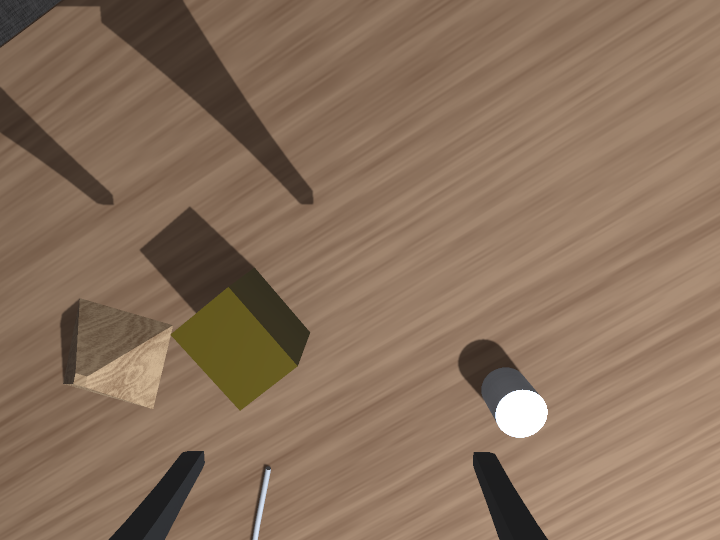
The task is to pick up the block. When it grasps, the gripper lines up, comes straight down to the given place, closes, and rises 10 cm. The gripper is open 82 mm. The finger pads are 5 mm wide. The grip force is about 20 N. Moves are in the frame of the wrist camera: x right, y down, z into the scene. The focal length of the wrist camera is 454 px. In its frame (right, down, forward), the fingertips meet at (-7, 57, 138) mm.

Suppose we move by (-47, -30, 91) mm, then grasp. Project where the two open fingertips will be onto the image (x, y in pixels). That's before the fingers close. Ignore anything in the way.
(172, 324) and (334, 324)

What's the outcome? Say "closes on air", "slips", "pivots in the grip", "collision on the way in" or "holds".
holds
